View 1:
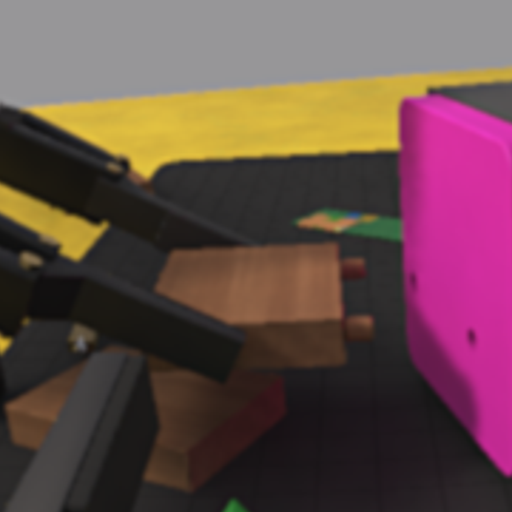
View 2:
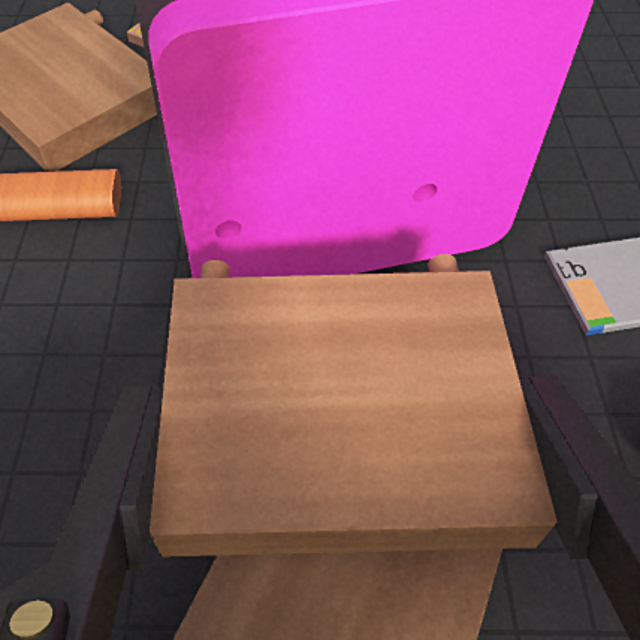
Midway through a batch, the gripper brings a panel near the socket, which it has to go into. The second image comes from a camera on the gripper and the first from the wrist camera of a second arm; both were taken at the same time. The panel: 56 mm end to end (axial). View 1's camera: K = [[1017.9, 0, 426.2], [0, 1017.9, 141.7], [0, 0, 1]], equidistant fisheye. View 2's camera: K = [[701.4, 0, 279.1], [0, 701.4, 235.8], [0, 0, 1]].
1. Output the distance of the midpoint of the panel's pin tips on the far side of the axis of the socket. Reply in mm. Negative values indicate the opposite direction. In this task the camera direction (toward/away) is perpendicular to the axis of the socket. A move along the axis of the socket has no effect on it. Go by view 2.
-6
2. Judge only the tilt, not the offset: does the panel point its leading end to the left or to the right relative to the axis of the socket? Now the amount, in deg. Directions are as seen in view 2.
12 deg right
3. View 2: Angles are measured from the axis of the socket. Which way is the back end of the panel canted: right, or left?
It's canted left.
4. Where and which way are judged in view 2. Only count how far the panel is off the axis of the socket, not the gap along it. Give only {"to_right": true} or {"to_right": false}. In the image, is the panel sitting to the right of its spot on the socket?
{"to_right": false}
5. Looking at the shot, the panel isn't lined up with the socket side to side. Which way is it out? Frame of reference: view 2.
Left
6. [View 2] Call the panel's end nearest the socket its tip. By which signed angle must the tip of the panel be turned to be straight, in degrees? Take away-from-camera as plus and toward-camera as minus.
-4°
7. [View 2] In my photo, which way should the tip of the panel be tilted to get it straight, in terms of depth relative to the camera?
Toward the camera
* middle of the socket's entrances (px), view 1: (440, 309)
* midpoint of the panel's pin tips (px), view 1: (368, 296)
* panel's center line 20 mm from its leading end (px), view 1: (292, 300)
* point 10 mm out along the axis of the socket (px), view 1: (404, 314)
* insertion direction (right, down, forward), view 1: [0.95, -0.09, 0.30]
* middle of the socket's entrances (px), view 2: (328, 211)
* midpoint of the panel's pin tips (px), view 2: (328, 263)
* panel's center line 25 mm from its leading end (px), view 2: (337, 368)
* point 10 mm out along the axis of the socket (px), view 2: (340, 243)
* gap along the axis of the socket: 18 mm
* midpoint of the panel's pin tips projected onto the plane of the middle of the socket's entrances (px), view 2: (306, 201)
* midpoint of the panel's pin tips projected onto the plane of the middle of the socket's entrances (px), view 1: (433, 287)
